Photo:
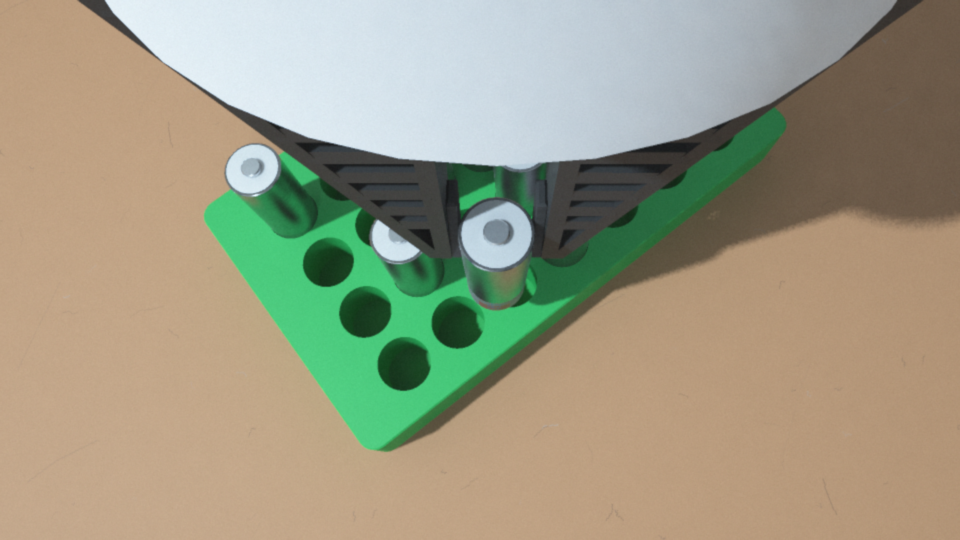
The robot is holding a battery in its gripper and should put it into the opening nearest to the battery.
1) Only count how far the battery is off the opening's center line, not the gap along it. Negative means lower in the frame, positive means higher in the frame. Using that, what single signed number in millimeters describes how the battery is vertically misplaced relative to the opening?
-4.8 mm
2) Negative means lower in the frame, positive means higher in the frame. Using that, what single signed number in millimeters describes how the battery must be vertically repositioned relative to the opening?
+4.8 mm
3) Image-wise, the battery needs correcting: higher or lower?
Higher
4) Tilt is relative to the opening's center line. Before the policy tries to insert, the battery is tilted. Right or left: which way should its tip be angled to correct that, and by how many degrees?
Right, 2.0 degrees
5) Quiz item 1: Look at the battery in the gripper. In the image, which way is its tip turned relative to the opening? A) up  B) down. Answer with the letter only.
A
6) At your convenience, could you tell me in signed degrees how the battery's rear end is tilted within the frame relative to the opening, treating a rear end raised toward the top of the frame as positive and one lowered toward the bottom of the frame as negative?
-4.4°
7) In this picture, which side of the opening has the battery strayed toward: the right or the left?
It has strayed toward the left.
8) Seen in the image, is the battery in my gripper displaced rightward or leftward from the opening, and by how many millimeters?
Leftward, 3.4 mm
